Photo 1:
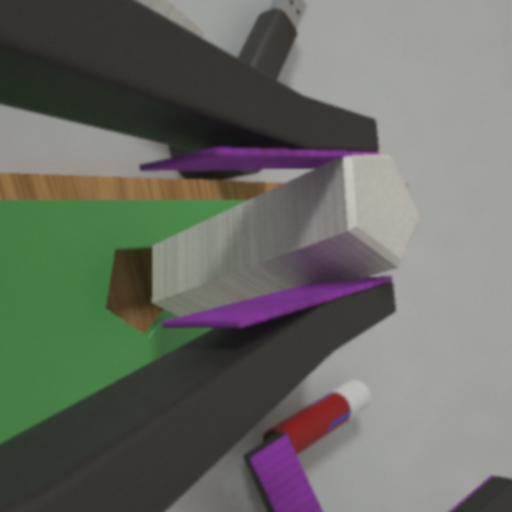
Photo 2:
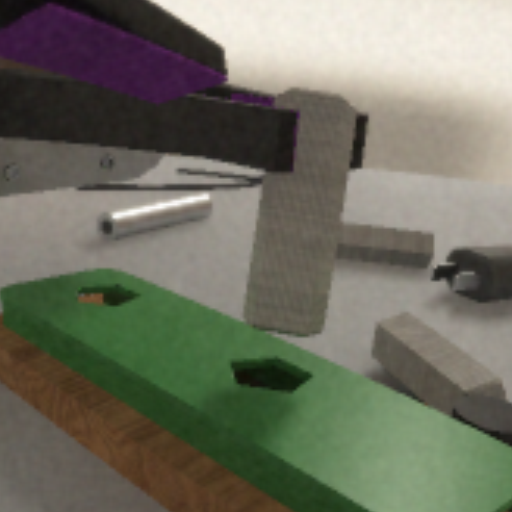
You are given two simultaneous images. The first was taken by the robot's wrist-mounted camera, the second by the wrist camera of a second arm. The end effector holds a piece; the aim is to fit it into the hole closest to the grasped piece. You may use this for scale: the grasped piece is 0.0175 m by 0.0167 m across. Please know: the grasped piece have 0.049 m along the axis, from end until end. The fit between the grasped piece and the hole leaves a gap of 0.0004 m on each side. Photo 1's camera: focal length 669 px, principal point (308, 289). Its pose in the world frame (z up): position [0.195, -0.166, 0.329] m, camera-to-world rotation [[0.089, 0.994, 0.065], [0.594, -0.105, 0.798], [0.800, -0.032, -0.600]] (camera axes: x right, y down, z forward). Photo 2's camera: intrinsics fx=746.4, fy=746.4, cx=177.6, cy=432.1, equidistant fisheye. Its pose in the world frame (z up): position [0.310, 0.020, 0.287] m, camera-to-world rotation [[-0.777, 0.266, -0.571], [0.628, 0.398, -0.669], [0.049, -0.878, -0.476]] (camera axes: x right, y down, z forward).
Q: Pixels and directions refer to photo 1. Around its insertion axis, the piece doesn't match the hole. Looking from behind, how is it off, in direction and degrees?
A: Counter-clockwise by 2.9°
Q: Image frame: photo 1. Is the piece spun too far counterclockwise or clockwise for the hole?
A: Counterclockwise
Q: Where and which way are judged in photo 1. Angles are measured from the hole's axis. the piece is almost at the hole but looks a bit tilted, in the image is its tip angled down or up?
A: its tip is angled down.
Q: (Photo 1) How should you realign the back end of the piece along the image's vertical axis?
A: Tilt it down
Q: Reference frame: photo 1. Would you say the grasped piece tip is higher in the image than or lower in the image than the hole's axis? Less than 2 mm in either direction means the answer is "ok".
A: ok
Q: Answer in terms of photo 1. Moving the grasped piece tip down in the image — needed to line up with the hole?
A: Yes
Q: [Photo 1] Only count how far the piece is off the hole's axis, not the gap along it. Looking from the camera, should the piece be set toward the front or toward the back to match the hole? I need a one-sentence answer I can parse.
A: It should be set toward the front.
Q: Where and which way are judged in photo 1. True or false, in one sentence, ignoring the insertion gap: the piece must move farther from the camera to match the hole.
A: False, it must not move farther from the camera.
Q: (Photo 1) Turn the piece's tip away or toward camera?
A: toward
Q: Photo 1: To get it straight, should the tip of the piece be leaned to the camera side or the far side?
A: Lean it 6.6° to the camera side.
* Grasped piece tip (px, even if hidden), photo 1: (183, 281)
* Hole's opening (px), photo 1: (143, 287)
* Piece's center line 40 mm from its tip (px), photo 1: (336, 222)
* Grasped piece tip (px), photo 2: (281, 329)
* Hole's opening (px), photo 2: (269, 373)
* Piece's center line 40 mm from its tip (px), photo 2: (310, 140)
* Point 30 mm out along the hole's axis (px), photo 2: (283, 237)
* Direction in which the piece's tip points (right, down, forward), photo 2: [-0.13, 0.95, 0.29]
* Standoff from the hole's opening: 10.3 mm
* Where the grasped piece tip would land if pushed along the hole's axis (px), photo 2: (276, 374)
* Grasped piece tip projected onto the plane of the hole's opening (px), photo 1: (148, 283)
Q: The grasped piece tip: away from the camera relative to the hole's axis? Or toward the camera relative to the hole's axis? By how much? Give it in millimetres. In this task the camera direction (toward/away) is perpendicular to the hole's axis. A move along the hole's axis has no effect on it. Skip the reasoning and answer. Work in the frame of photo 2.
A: Toward, 0.2 mm
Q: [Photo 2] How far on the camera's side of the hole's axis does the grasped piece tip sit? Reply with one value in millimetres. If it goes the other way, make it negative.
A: 0.2
